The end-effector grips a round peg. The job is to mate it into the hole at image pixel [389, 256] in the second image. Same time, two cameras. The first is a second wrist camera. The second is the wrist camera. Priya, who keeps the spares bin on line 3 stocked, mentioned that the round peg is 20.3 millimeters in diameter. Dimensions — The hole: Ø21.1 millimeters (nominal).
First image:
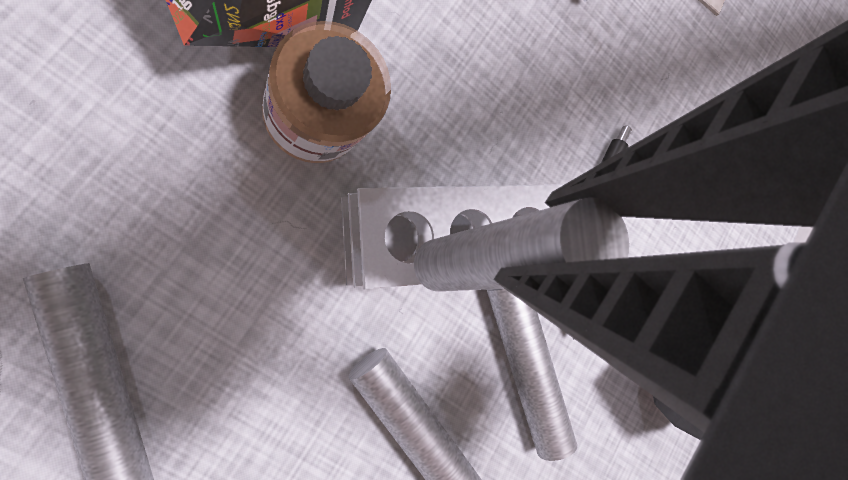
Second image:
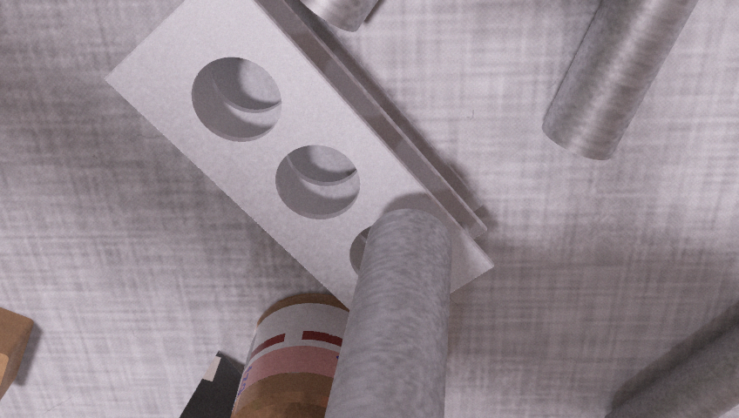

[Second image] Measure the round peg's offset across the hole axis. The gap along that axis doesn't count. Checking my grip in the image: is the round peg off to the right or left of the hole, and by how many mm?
Right, 4.9 mm
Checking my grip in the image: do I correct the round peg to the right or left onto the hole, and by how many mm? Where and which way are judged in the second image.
Left, 4.9 mm
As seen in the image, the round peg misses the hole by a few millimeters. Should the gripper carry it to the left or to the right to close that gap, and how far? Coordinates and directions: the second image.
To the left, 4.9 mm
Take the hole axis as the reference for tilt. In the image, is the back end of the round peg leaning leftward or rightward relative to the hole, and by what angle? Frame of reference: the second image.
Leftward, 5°
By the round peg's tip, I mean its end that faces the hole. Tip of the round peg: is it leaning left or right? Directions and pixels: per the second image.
Right.
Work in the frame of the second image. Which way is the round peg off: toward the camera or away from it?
Toward the camera, 12.3 mm.
